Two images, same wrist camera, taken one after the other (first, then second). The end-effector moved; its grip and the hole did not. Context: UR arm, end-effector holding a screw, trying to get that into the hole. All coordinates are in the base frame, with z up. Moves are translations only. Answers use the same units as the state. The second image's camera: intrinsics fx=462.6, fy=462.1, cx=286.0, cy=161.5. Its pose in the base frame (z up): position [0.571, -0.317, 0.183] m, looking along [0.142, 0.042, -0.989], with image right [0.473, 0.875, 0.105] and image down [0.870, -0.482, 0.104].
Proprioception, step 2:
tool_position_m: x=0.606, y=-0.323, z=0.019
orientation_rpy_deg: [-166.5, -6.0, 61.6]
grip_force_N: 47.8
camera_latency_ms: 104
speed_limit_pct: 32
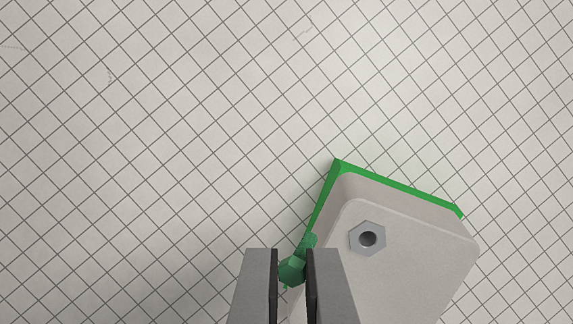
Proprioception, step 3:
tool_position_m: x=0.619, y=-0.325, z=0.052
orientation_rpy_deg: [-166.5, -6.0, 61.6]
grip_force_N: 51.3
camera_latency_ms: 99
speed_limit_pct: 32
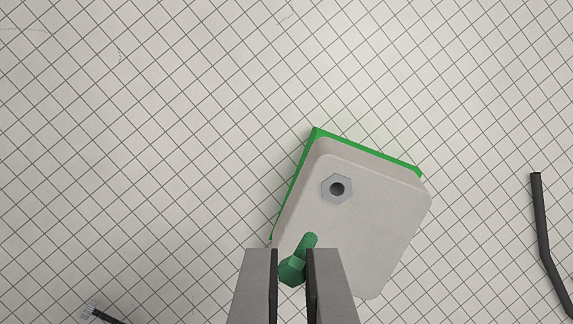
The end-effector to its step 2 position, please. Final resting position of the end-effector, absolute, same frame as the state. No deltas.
x=0.606, y=-0.323, z=0.019
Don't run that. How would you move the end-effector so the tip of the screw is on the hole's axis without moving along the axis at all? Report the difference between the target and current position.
x=0.005, y=0.011, z=0.001
